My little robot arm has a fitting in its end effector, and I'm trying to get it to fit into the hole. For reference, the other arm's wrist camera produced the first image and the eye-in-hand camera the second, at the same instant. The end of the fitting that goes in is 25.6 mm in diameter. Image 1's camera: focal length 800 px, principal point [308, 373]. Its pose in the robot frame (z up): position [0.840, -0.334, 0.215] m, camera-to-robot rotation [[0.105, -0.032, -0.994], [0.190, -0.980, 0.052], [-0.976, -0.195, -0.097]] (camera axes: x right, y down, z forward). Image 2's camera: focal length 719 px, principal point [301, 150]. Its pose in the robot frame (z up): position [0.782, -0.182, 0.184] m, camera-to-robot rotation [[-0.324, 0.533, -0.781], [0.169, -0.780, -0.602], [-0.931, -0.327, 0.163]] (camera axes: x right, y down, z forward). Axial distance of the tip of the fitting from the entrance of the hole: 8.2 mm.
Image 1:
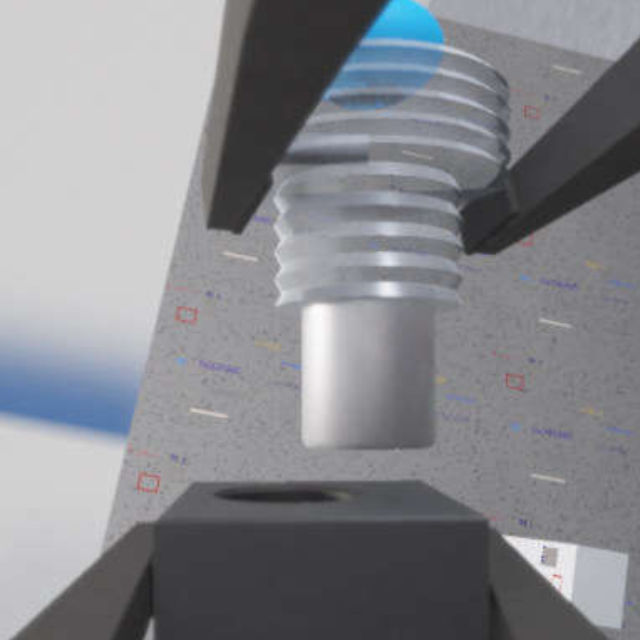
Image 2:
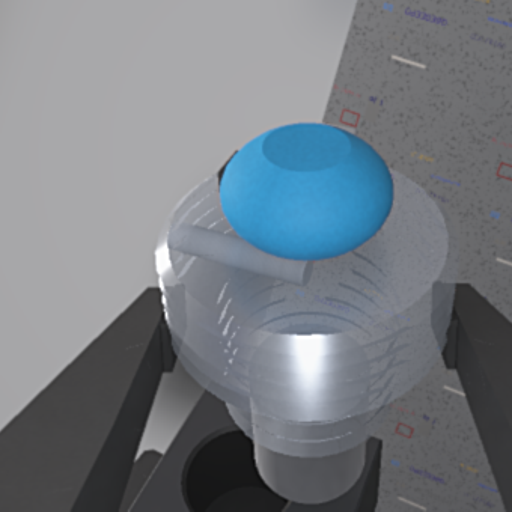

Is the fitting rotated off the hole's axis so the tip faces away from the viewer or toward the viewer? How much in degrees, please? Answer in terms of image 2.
0 degrees
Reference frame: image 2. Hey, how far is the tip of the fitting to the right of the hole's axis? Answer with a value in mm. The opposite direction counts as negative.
+16.8
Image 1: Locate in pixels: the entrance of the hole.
[289, 493]
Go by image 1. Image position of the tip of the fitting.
[369, 445]
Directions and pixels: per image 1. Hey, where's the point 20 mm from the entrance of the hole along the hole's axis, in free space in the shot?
[289, 384]
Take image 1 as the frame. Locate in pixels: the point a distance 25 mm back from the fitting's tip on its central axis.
[368, 316]
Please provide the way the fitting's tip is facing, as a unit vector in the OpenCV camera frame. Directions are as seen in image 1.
[0.00, 1.00, -0.03]
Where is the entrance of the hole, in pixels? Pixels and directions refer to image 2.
[240, 475]
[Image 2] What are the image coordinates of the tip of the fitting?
[310, 453]
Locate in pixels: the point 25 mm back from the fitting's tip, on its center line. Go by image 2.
[309, 384]
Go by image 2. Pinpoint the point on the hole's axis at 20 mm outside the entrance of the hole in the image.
[234, 423]
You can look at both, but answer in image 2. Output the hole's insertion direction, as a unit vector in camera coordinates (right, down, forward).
[0.02, 0.83, 0.56]
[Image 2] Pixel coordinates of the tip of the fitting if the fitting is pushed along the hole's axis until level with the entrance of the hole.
[310, 473]
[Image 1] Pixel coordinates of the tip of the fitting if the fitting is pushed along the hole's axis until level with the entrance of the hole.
[369, 488]
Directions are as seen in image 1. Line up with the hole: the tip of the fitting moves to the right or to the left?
Left
